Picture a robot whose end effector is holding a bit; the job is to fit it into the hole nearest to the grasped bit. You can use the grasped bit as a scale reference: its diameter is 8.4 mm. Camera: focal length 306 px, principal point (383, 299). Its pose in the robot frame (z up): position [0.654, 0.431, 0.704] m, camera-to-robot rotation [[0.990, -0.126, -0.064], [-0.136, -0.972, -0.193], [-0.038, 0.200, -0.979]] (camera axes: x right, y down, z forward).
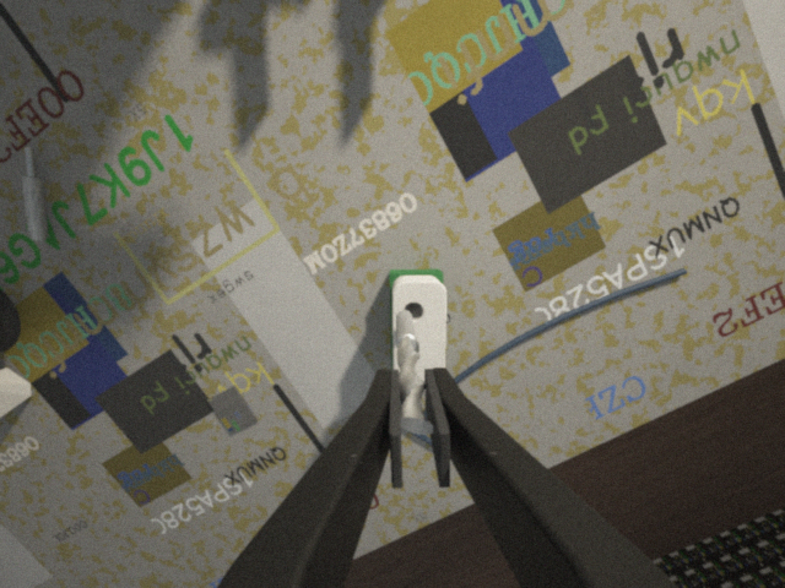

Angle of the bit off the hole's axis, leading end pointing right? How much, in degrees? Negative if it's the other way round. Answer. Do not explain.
0

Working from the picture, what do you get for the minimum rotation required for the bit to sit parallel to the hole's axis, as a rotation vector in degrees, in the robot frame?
[0, 0, 0]

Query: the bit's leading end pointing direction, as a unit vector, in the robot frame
[0.00, 0.00, -1.00]

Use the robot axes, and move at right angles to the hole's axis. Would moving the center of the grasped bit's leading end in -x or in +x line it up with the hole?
+x

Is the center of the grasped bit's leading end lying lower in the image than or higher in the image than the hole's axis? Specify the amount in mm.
1 mm lower

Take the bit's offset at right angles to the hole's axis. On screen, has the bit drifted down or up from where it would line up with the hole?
Down
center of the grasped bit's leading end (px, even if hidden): (404, 317)
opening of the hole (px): (413, 311)
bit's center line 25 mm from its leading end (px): (405, 332)
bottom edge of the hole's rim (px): (413, 321)
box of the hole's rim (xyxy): [404, 302, 423, 321]
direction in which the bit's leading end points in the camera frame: [0.04, -0.20, 0.98]

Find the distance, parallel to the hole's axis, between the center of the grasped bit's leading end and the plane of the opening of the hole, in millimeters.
Hard to tell when looking along the axis: roughly 0 to 10 mm. A look from the side would settle it.
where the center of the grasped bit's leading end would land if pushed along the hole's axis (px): (403, 314)
